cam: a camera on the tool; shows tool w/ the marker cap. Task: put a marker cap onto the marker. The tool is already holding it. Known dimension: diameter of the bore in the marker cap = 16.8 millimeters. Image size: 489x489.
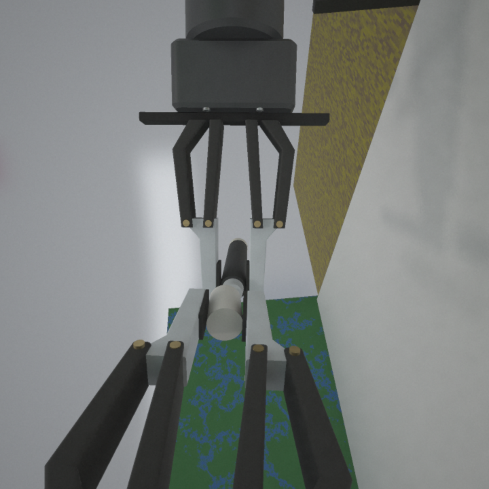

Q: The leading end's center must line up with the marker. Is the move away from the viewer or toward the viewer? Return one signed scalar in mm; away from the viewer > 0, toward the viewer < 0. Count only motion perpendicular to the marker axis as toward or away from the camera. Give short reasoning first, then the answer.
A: Leading end at (225, 299), marker at (231, 296)
Gap along the axis ≈ 14.3 mm
Pushed straight on, it lands at (226, 289)
Its miss has a component of 6.6 px toward the viewer
Scale that way ≈ 1.36 px/mm
Offset = 6.6 / 1.36 = 4.9 mm
Answer: 4.9
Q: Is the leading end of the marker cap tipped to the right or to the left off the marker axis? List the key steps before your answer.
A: Leading end at (225, 299)
30 mm back along its center line: (224, 324)
If it were straight, that would be at (220, 324)
The difference has a component of 3.9 px to the right
At about 1.88 px/mm, that's 3.9 / 1.88 = 2.1 mm
Its tail end leans asin(2.1 / 30) = 4° that way, so its leading end points to the left
Answer: Left
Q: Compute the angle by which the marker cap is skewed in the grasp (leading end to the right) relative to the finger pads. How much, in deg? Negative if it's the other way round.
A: -4
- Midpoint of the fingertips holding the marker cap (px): (226, 301)
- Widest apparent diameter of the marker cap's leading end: 31 px
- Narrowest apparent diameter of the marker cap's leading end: 28 px
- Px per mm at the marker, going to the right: 1.5
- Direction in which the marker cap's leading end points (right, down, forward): [-0.05, -0.29, 0.96]
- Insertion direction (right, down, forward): [0.02, -0.28, 0.96]
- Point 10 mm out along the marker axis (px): (230, 303)
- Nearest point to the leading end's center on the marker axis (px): (230, 306)
